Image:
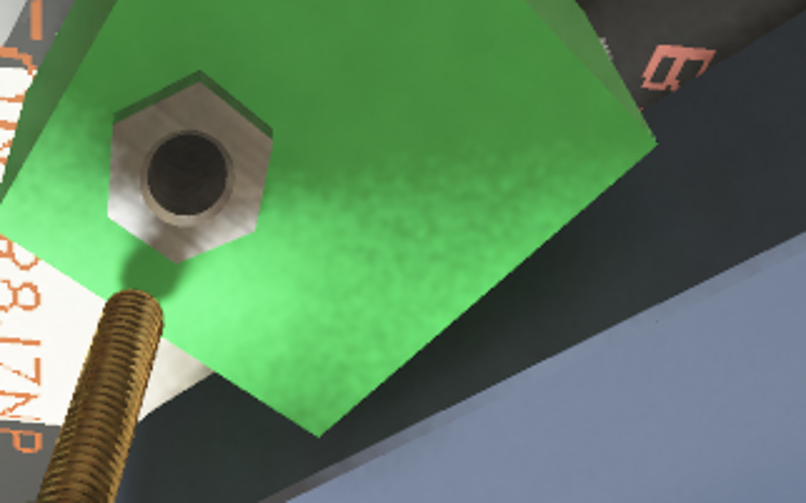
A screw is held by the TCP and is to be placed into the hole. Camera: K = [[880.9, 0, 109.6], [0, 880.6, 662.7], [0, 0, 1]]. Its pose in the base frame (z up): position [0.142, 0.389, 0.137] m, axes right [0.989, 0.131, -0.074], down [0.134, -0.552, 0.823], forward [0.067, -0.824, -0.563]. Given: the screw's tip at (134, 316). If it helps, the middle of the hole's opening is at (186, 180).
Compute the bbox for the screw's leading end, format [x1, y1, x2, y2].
[103, 287, 164, 343]
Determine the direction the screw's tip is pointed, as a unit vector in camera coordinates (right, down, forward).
[0.20, -0.81, 0.56]
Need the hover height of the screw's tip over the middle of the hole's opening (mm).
3 mm
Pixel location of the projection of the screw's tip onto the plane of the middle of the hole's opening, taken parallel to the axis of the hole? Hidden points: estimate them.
(135, 303)
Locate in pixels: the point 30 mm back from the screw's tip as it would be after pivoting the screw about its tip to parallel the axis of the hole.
(117, 488)
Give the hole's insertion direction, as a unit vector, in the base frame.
[0.00, 0.00, -1.00]
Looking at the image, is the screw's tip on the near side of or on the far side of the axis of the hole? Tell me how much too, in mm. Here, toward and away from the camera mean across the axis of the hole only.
Far side, 15 mm
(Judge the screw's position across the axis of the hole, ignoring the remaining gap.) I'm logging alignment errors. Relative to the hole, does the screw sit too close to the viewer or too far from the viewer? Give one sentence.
It sits too far from the viewer.
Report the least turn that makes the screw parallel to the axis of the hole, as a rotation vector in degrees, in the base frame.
[-1, 7, 0]
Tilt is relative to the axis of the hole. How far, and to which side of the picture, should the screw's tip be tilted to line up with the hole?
7° to the left
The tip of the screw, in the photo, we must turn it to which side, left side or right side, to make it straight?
left
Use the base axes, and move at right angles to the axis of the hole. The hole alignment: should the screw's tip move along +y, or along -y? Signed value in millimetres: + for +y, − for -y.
16
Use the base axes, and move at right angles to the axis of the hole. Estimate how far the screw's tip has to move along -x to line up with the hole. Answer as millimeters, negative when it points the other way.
-3
